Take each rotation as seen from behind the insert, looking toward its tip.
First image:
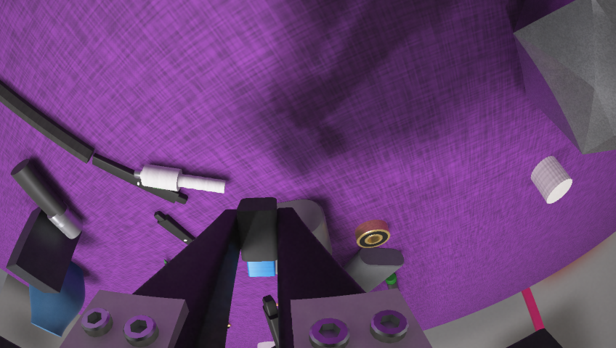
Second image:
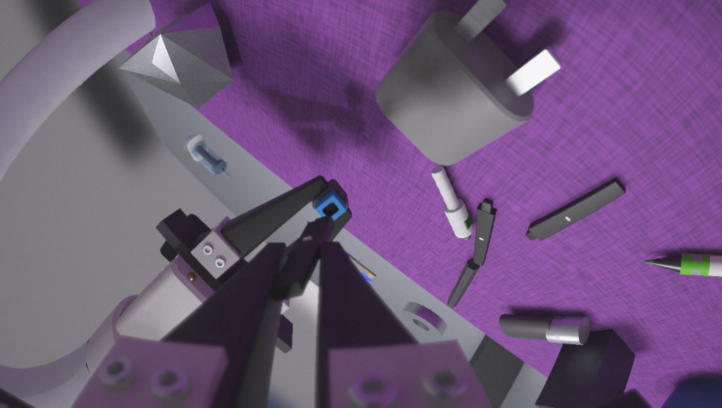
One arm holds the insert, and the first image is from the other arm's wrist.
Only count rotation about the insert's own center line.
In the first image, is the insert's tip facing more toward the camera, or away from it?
toward
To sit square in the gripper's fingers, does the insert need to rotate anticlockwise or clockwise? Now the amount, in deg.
18° clockwise
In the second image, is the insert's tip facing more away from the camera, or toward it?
away
